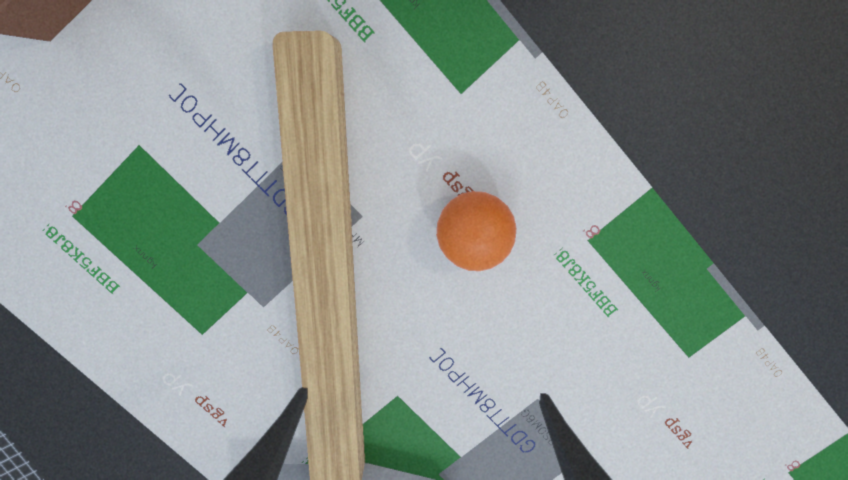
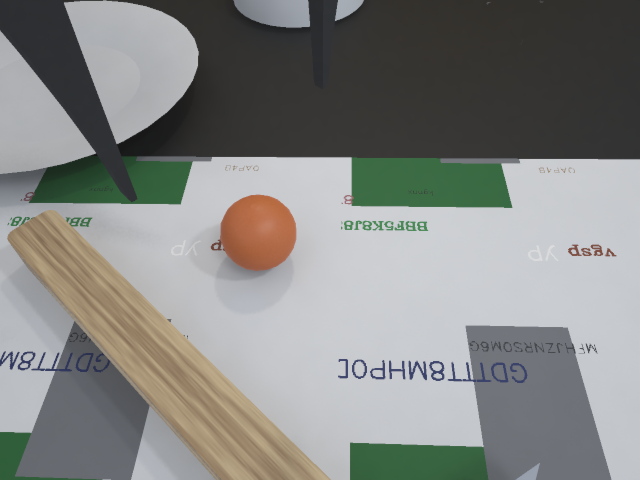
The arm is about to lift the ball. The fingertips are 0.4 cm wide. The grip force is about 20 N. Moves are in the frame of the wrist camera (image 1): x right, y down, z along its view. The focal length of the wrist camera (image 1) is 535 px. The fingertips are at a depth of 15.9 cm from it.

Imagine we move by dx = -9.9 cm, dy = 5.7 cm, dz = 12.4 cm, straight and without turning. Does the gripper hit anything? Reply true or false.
true

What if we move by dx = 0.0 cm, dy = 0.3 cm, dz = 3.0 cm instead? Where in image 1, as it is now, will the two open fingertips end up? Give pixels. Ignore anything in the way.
(326, 376) and (521, 381)

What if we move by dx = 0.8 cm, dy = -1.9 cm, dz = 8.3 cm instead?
(364, 298) and (516, 302)
